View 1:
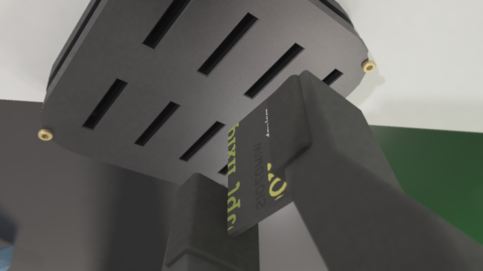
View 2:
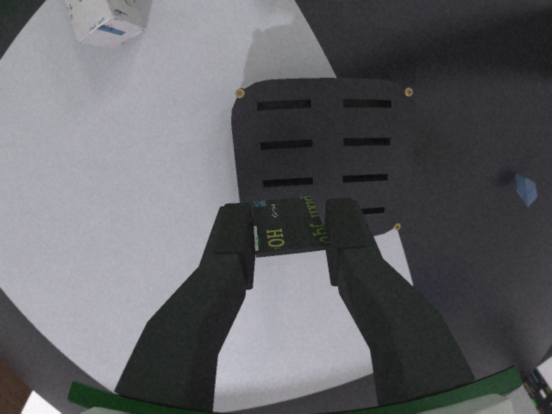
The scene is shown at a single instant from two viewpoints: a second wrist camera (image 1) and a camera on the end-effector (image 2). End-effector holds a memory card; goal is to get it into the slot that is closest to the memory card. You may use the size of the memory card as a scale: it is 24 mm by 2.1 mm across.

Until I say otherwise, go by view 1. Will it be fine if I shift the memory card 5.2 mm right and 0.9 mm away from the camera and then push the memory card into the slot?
Not yet. That move goes the wrong way. Tilt the memory card's rear end 7.4° right and 2.7° away from the camera, pivoting on its leading end. Shift the memory card 5.2 mm left and 0.9 mm away from the camera. Then guide it straight in.
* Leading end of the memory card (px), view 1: (259, 108)
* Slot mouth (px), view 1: (226, 46)
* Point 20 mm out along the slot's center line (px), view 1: (235, 91)
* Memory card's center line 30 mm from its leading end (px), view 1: (265, 206)
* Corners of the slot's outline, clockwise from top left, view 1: (248, 13), (258, 19), (207, 76), (197, 71)
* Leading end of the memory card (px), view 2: (281, 200)
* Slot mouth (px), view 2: (288, 182)
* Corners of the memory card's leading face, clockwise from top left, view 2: (252, 201), (310, 195), (310, 200), (252, 205)
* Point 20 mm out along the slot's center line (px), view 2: (291, 197)
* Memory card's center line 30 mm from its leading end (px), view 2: (292, 247)
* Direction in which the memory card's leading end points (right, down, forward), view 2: [-0.10, -0.52, 0.85]
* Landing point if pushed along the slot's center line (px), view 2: (279, 178)
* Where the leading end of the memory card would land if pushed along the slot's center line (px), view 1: (242, 40)
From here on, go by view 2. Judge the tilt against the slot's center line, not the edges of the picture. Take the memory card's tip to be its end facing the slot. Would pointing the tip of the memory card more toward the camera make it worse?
Yes
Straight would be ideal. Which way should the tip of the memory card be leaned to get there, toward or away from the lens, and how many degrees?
Away from the lens, 7.2°
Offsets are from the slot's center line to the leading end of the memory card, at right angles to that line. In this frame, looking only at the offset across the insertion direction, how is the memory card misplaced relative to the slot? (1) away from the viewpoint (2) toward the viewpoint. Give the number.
2
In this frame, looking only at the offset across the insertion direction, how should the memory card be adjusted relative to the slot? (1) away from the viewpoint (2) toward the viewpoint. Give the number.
1
